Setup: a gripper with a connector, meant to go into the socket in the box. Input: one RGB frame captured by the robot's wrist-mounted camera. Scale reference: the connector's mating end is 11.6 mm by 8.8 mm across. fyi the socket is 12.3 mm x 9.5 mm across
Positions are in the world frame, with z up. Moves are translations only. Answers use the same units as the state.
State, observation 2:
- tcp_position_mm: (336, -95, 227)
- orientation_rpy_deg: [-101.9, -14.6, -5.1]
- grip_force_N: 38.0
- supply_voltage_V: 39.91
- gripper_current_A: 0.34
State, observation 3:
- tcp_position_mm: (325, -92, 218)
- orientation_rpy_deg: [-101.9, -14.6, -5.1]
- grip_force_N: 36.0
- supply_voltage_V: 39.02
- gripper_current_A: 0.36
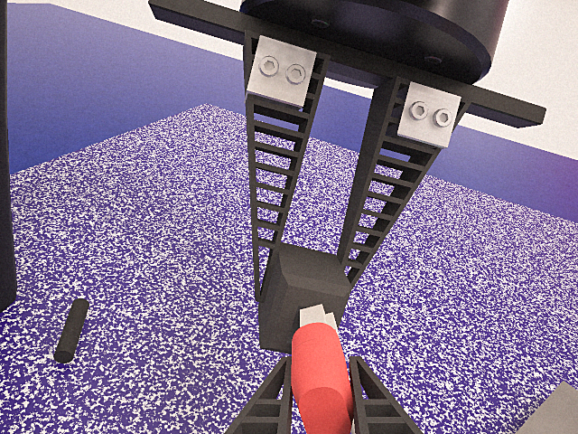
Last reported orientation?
[-101.9, -14.6, -5.1]
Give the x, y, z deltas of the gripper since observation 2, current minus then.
(-11, 3, -9)
